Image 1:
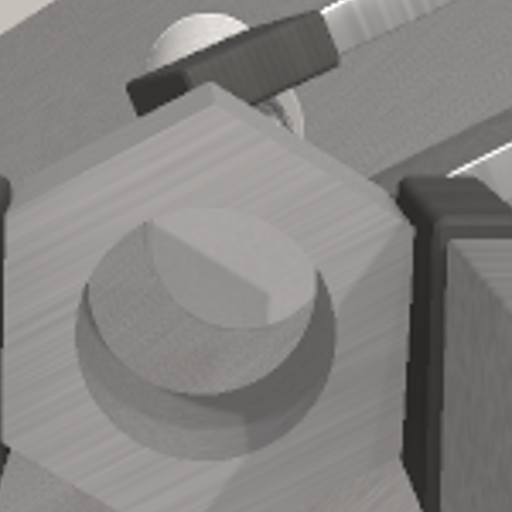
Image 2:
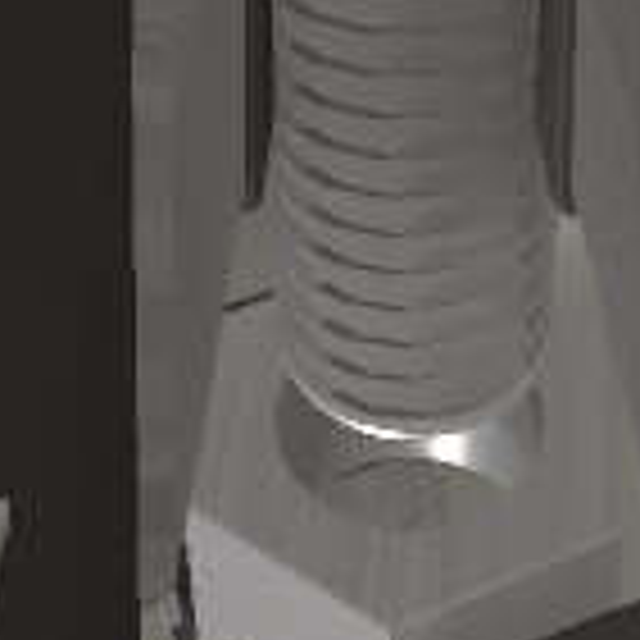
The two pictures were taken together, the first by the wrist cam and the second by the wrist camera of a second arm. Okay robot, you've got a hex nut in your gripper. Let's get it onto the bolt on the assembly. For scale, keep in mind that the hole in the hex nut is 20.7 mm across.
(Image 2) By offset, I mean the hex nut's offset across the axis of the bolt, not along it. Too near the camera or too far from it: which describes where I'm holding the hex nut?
Too far from it.
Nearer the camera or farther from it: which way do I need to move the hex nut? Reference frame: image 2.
Nearer the camera.
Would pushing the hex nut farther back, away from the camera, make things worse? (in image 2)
Yes
